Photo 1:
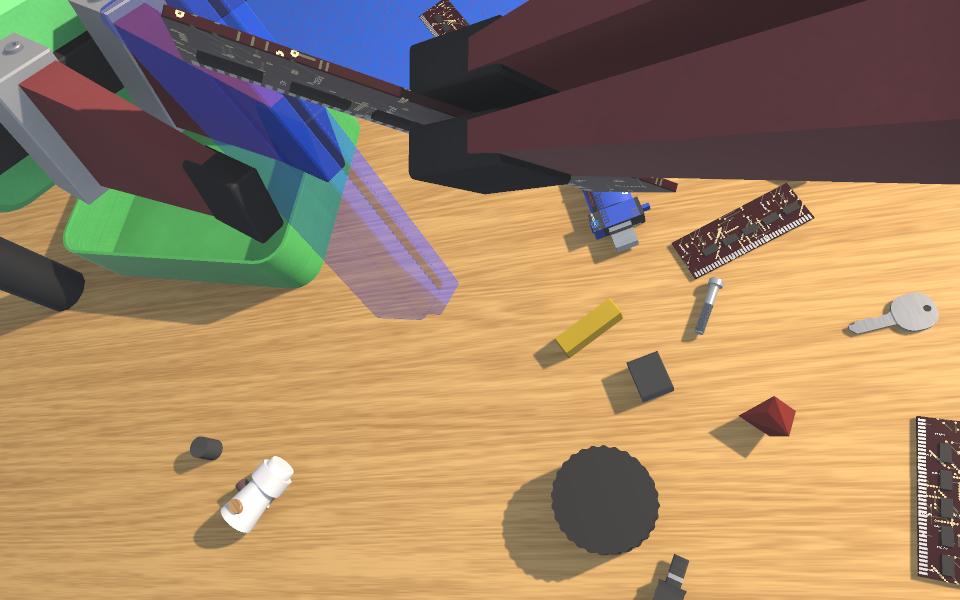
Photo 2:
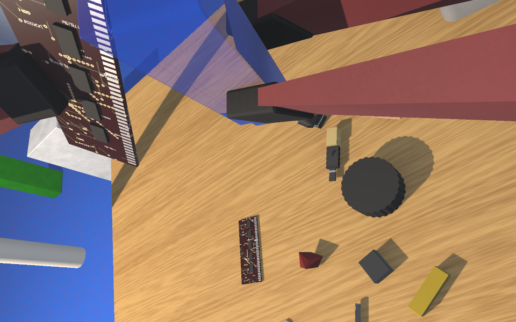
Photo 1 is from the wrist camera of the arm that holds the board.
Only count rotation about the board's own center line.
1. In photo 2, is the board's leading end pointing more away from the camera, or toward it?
Toward

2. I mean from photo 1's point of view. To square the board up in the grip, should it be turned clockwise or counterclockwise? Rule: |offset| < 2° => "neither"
Counterclockwise

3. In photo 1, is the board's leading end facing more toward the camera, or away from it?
Away
